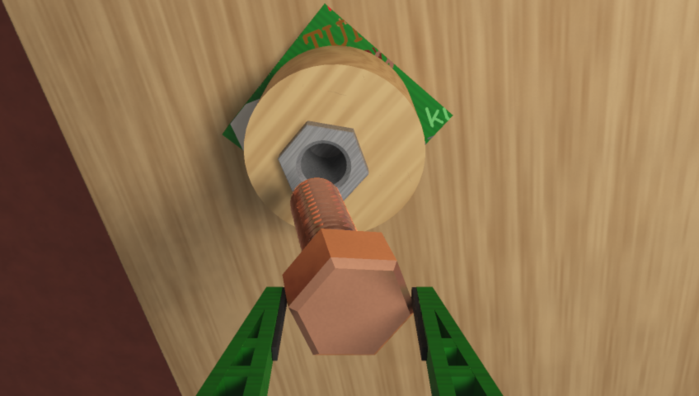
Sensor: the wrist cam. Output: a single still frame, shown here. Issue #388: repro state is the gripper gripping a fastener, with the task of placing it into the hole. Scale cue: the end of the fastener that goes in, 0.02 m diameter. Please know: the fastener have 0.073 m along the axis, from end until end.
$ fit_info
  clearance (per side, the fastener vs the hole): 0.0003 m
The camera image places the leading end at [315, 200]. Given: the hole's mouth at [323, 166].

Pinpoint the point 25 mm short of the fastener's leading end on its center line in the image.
[325, 230]
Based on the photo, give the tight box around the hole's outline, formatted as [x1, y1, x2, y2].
[300, 144, 346, 188]
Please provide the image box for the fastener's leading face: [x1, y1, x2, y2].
[291, 178, 338, 221]
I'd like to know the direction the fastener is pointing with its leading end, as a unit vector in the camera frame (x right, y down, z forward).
[-0.20, -0.41, 0.89]
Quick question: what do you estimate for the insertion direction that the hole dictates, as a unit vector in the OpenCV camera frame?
[0.00, -0.42, 0.91]
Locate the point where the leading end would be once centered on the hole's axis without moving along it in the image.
[319, 201]
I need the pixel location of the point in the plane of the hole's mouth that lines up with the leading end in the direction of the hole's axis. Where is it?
[319, 165]
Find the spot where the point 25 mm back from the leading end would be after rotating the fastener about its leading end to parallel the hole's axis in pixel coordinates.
[311, 231]
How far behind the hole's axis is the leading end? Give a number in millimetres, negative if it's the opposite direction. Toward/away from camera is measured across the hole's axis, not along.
-0.2
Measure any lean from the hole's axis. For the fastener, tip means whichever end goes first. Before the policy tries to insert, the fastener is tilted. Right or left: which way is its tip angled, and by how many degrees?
Left, 12 degrees
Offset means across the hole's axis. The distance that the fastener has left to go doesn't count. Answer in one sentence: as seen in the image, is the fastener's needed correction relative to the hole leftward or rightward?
Its needed correction is rightward.
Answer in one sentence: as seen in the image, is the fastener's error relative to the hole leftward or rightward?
Its error is leftward.
